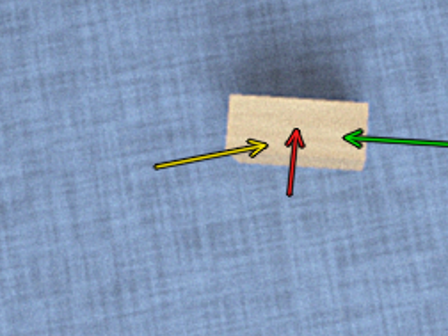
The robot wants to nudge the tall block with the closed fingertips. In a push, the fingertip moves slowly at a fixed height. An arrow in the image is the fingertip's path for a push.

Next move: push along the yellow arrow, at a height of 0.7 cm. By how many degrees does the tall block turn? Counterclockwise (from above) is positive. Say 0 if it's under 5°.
0
